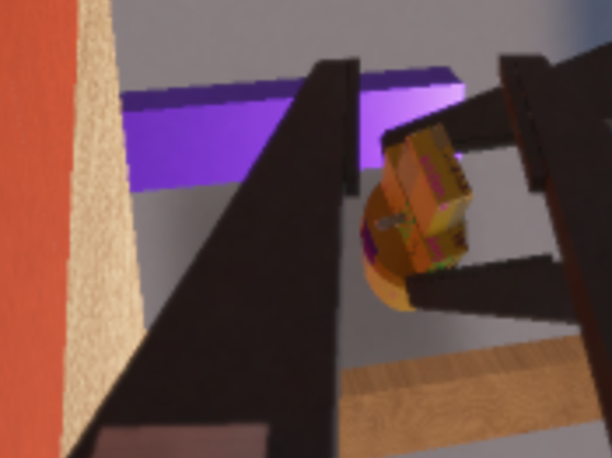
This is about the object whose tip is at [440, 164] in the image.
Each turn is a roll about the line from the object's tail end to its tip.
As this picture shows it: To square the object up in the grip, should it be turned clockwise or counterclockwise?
Clockwise

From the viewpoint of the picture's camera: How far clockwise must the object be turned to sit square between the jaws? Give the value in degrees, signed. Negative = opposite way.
+12

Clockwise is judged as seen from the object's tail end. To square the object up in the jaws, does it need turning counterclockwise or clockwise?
Counterclockwise
